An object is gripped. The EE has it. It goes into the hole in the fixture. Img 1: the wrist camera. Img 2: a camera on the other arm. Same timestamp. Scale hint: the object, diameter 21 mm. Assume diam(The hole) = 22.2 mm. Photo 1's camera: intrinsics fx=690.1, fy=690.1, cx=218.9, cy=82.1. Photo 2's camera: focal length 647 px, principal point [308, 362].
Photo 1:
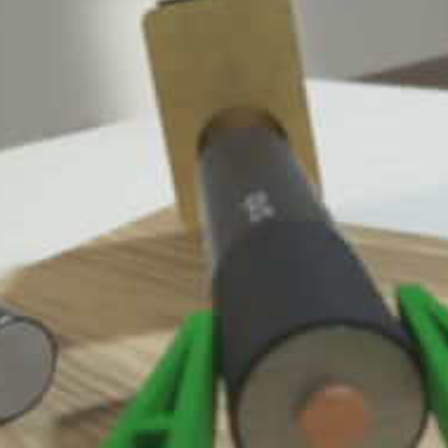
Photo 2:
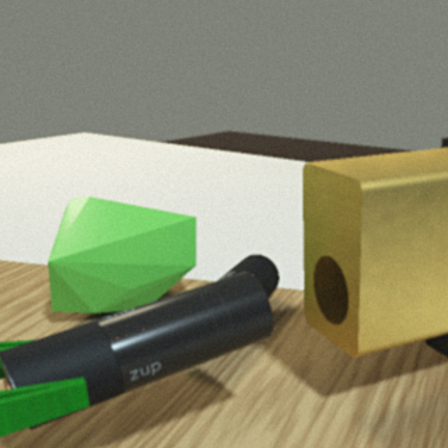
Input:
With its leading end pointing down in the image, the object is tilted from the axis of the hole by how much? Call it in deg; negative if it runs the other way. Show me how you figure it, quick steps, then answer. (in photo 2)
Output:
Leading end at [255, 305]
50 mm back along its center line: [91, 363]
If it were straight, that would be at [83, 341]
The difference has a component of 24.0 px down in the image
At about 3.8 px/mm, that's 24.0 / 3.8 = 6.3 mm
Its rear end leans asin(6.3 / 50) = 7° that way, so its leading end points up in the image
So: -7
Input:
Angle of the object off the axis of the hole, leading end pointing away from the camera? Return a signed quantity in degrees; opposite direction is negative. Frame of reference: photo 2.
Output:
3
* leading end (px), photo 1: [247, 176]
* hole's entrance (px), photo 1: [243, 150]
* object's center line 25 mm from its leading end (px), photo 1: [266, 228]
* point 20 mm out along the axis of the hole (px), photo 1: [243, 172]
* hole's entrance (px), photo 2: [330, 290]
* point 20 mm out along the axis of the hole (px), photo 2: [273, 302]
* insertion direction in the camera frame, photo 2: [0.88, -0.22, 0.42]
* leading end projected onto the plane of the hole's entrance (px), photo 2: [331, 289]
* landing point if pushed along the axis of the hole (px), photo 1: [246, 147]
